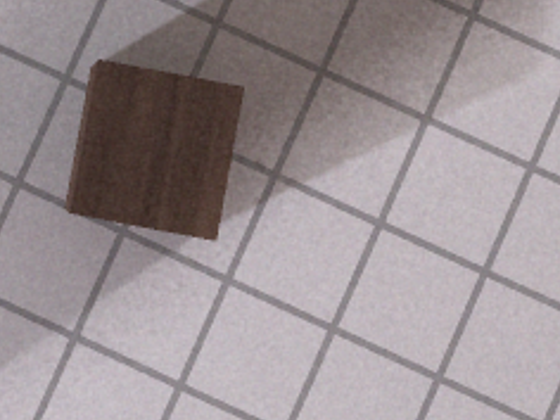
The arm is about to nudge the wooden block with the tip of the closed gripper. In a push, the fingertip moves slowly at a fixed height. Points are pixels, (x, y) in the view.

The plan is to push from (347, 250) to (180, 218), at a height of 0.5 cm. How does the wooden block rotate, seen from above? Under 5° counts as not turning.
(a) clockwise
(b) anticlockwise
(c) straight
a
